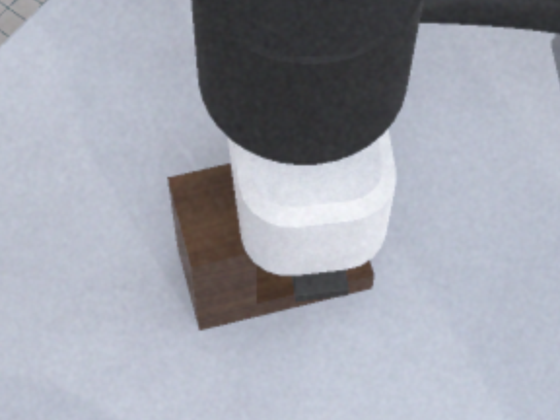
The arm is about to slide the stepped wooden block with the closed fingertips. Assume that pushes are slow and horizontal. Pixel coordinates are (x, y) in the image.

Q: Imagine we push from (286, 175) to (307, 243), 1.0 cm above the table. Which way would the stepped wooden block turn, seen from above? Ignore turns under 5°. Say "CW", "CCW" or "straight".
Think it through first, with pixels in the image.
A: In the image, it goes mostly down.
The center of mass is at (242, 251). Projected to the push's height, it's at (243, 266).
The push's line passes right of the center of mass.
Pushing down, right of the center of mass, turns it clockwise.
Answer: CW
